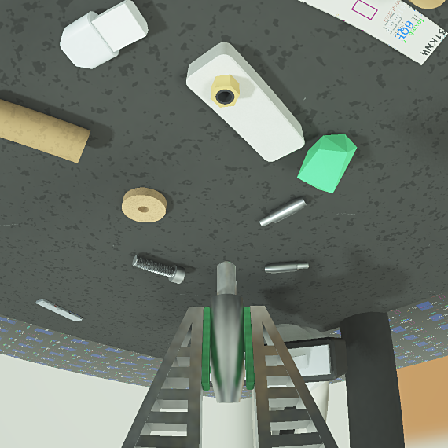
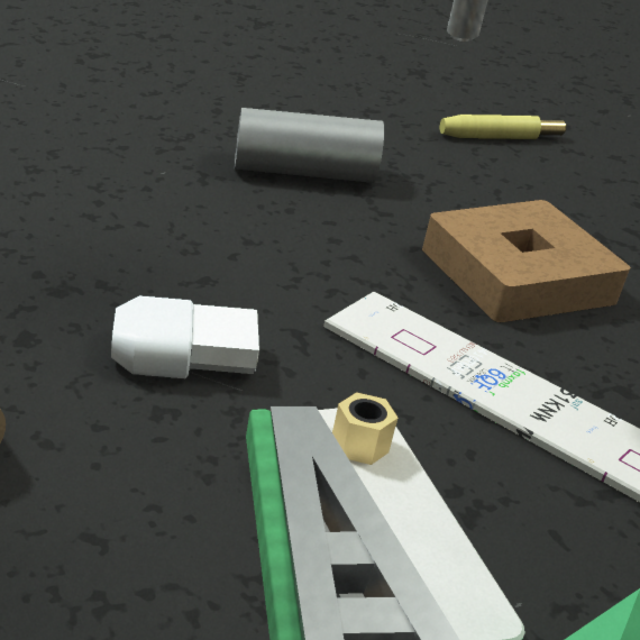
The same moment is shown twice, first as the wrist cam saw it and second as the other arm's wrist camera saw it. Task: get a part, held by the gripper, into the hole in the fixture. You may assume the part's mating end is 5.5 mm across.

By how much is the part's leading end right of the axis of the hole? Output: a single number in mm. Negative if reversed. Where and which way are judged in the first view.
1

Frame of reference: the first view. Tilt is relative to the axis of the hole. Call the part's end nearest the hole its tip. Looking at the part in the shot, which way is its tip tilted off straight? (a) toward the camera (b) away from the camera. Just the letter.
a

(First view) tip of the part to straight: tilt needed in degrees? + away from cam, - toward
+4°

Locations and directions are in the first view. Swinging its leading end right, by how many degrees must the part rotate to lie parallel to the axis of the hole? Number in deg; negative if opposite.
1
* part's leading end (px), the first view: [226, 264]
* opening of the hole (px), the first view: [225, 96]
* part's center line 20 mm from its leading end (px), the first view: [227, 330]
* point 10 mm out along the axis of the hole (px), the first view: [224, 109]
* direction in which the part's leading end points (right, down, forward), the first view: [-0.02, -0.92, 0.38]
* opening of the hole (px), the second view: [368, 410]
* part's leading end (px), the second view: [461, 36]
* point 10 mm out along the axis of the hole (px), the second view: [376, 374]
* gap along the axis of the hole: 85 mm
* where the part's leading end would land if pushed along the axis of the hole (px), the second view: [370, 412]
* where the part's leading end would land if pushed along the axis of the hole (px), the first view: [226, 96]
